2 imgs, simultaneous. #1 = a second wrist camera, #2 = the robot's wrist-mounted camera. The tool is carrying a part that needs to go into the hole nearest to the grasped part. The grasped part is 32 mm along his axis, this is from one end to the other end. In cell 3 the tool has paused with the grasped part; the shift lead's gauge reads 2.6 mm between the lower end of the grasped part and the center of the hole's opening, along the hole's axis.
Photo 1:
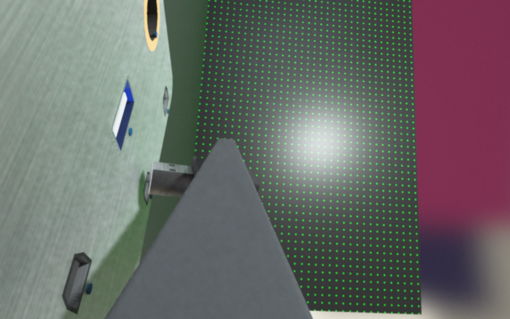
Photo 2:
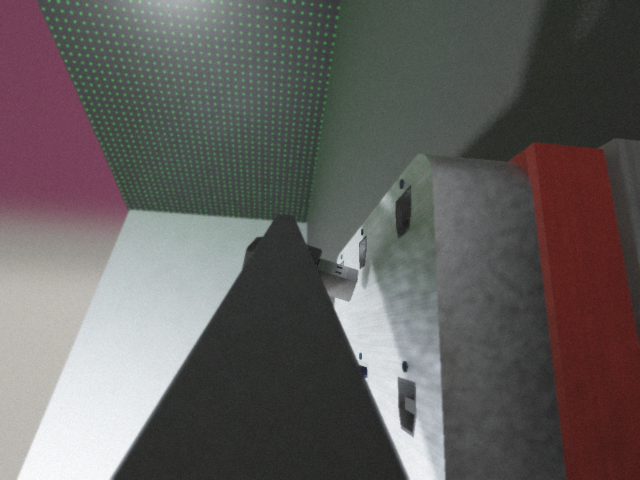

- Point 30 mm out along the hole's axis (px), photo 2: (261, 246)
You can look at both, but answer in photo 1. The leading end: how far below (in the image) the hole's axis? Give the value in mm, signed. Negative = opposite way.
-3.2
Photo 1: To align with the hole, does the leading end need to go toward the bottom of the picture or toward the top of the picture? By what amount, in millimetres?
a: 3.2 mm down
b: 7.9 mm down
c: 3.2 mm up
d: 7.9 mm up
a
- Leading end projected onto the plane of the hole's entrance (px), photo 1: (141, 175)
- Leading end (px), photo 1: (150, 176)
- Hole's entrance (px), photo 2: (362, 253)
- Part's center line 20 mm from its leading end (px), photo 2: (288, 266)
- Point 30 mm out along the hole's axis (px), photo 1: (241, 193)
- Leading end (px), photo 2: (354, 286)
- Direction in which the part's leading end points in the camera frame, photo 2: [0.95, 0.29, -0.06]
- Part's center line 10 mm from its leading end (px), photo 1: (184, 180)
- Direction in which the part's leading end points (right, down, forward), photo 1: [-0.93, -0.14, -0.34]
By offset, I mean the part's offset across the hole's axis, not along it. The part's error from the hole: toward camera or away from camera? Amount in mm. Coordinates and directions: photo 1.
Toward camera, 10.2 mm.
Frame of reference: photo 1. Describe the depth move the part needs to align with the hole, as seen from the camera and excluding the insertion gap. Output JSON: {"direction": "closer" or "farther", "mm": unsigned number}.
{"direction": "farther", "mm": 10.2}
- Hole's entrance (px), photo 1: (147, 187)
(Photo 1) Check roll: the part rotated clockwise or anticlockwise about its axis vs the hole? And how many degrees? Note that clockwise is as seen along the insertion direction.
36° clockwise
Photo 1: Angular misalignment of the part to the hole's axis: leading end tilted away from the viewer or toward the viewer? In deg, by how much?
15° toward
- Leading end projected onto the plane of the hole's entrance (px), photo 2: (363, 287)
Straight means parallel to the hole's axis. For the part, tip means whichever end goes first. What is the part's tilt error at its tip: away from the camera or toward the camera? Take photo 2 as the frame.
The tip is off by 7° toward the camera.
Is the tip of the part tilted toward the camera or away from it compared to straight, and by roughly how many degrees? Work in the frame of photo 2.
Toward the camera, 7°
